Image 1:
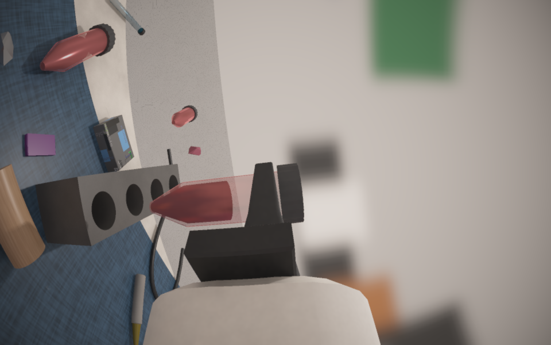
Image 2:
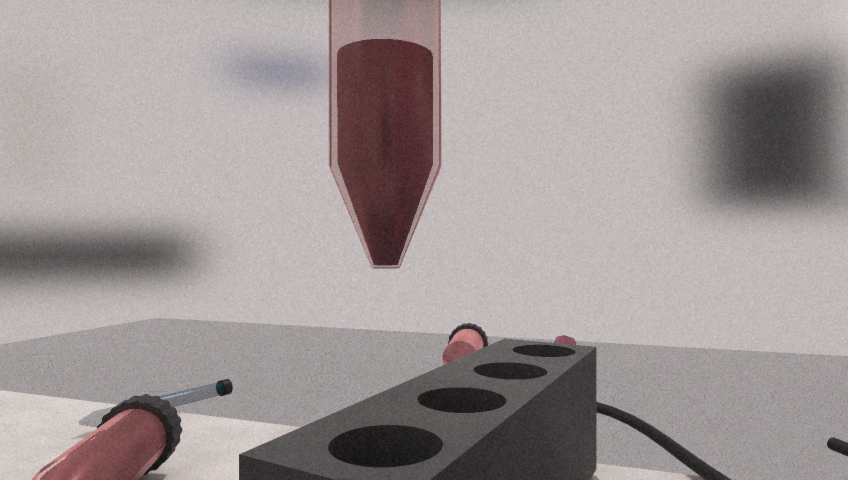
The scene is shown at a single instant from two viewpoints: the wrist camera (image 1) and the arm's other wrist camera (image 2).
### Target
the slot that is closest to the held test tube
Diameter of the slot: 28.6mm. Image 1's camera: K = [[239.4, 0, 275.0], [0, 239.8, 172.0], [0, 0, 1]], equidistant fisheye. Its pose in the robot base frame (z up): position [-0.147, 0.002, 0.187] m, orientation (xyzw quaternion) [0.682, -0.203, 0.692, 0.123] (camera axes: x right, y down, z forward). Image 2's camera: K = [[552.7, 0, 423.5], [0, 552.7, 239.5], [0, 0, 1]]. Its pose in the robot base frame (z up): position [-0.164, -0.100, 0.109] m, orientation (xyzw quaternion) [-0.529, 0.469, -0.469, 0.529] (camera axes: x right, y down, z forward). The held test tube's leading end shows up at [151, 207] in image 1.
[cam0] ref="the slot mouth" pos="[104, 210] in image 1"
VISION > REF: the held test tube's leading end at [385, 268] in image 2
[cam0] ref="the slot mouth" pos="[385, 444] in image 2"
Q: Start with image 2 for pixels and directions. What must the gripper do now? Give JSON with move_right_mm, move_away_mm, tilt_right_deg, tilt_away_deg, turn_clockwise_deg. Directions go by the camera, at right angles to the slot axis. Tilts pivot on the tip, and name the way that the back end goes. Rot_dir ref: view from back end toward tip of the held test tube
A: {"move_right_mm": 0.0, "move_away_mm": 0.0, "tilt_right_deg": 0, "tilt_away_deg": 0, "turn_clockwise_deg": 0}
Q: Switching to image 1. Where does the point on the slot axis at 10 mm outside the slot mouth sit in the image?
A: [113, 210]
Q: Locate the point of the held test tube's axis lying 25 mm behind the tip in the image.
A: [185, 204]
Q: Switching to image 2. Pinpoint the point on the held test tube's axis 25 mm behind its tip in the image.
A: [385, 168]
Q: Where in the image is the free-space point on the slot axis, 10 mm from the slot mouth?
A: [385, 404]
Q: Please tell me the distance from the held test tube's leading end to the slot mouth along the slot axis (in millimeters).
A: 44
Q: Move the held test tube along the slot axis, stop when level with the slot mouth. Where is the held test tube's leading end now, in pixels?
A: [385, 443]
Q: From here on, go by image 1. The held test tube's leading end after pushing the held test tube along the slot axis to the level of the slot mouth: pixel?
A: [104, 210]
